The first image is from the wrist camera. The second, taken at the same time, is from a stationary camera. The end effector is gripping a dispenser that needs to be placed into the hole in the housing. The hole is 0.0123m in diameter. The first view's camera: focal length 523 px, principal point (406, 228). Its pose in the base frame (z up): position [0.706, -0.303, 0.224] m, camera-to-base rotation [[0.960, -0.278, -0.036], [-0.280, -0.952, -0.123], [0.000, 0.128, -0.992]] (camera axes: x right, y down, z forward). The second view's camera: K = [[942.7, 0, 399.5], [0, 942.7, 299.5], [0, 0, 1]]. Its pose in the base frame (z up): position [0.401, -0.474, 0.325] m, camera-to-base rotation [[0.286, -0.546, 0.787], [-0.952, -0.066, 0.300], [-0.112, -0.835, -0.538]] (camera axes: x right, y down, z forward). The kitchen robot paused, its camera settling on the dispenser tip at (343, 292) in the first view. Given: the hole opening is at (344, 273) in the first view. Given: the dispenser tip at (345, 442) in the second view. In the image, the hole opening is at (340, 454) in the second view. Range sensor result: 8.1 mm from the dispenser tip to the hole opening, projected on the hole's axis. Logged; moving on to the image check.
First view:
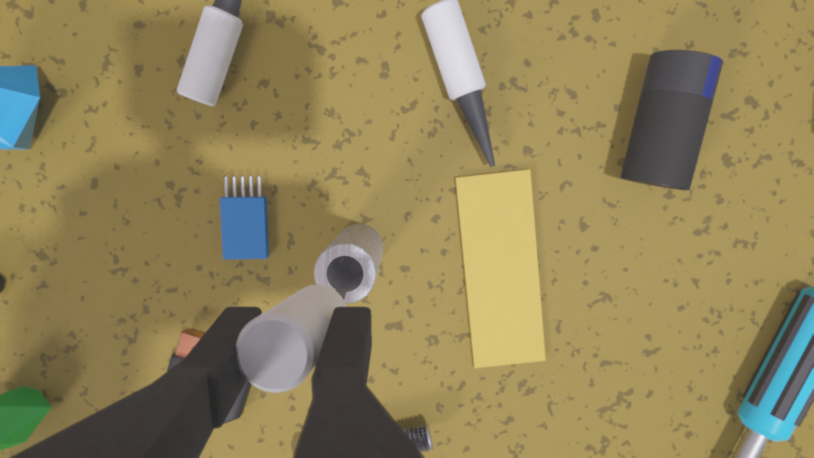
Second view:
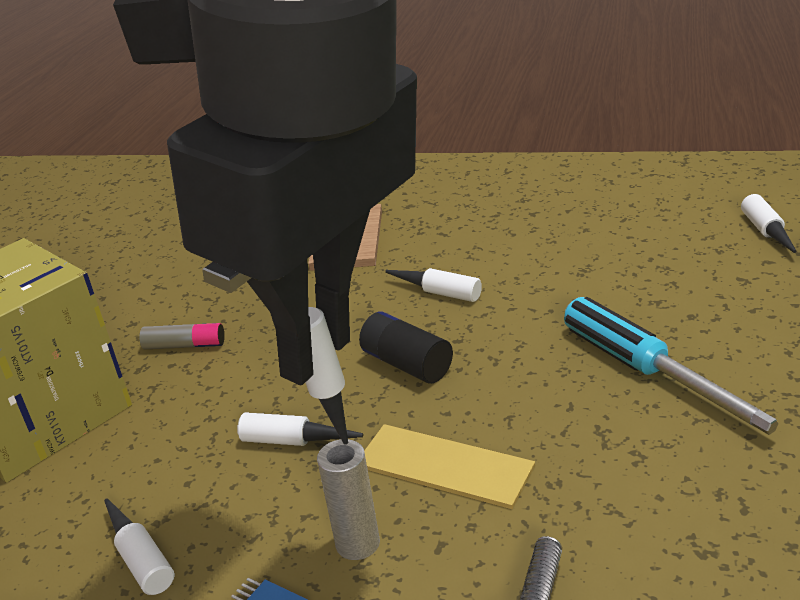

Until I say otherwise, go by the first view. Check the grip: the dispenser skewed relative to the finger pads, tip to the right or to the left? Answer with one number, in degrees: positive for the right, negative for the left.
+4
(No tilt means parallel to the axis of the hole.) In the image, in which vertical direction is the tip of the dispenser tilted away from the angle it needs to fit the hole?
Down
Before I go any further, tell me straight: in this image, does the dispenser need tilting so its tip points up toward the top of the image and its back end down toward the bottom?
Yes
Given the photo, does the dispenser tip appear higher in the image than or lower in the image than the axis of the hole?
lower
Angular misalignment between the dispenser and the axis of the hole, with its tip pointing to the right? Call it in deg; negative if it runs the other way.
+4
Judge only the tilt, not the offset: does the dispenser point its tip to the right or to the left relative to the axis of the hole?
right
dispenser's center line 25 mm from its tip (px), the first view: (324, 308)
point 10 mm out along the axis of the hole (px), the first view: (341, 280)
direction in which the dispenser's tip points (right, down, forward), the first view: [0.08, -0.06, 1.00]
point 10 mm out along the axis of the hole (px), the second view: (337, 437)
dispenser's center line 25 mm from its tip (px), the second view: (331, 398)
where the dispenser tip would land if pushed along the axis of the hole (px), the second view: (348, 457)
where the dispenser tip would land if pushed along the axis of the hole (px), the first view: (345, 286)
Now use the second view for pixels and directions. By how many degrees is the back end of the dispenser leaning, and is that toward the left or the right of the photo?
6°, toward the left.
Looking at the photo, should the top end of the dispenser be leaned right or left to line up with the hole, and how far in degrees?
Right, 6°
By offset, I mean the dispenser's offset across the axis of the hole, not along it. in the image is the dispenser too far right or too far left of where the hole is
too far right
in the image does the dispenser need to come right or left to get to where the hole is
left
